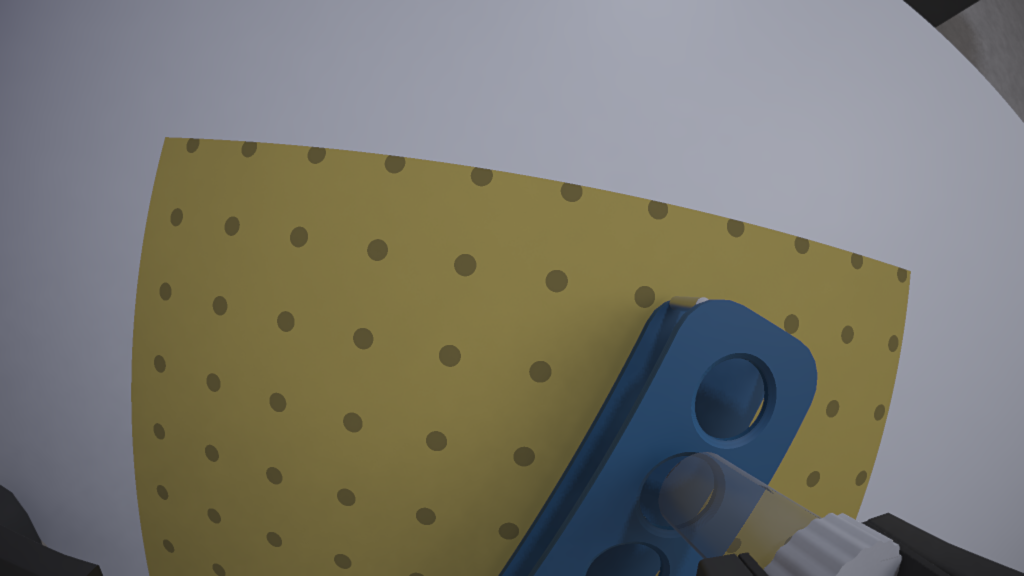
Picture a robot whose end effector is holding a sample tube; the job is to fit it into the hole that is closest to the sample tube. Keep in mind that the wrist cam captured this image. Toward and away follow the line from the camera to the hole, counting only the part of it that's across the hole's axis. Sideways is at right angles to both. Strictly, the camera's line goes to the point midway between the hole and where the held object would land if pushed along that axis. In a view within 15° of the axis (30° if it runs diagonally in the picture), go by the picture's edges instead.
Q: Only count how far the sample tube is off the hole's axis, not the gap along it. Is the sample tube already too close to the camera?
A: Yes
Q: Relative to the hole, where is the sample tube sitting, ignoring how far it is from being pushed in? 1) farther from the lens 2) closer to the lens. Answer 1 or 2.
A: 2
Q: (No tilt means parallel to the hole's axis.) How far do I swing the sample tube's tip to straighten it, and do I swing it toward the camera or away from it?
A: 6°, away from the camera
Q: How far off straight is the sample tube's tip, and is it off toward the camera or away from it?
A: 6°, toward the camera
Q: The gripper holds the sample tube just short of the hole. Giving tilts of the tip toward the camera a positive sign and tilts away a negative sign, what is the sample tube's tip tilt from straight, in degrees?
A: +6°
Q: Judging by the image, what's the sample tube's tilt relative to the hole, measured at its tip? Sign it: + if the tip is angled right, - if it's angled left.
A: -6°
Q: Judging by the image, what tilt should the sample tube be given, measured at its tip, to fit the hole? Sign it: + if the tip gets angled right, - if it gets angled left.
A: 6°
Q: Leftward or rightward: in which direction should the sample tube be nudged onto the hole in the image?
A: Leftward
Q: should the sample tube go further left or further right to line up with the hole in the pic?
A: further left
